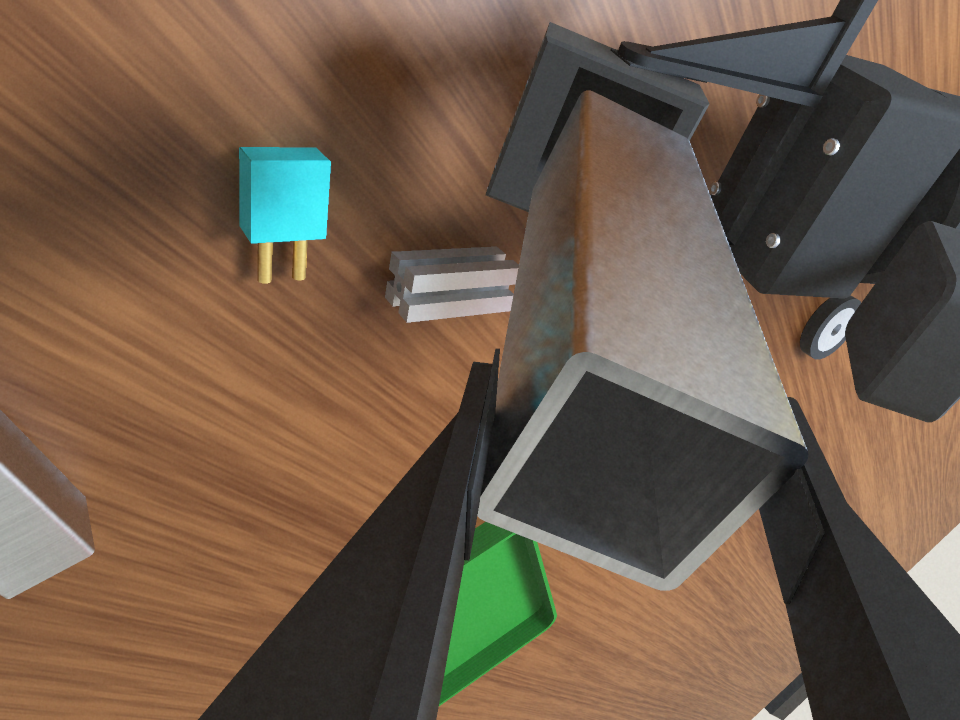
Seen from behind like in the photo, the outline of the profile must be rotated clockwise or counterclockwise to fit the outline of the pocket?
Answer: counterclockwise
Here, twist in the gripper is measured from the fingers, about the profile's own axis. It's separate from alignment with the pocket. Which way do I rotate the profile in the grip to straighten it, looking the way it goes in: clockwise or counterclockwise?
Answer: counterclockwise
